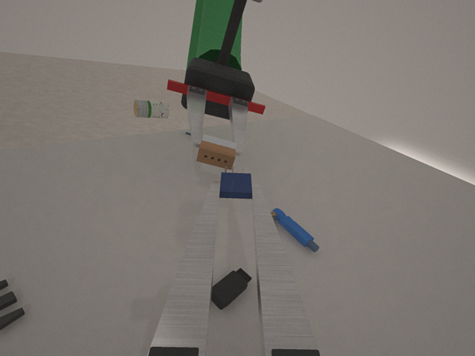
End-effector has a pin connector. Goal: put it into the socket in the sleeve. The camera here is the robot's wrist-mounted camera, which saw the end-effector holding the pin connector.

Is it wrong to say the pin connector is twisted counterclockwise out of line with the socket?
No

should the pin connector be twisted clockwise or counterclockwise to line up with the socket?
clockwise

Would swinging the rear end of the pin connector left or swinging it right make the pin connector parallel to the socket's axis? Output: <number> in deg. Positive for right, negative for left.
-2

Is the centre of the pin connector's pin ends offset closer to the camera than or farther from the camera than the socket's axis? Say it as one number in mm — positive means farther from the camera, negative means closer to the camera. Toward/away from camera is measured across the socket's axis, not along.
4.7

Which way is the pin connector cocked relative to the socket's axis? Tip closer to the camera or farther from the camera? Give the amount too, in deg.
2° closer

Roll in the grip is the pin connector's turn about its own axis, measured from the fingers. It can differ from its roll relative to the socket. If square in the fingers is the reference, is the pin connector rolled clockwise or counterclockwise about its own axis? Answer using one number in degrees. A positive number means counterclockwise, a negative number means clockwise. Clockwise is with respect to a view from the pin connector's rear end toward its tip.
0
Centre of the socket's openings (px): (215, 159)
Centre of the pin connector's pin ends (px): (236, 167)
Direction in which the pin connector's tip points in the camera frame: [0.00, -0.60, 0.80]
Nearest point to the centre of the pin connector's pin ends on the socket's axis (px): (215, 159)
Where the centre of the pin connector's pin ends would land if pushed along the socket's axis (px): (236, 167)
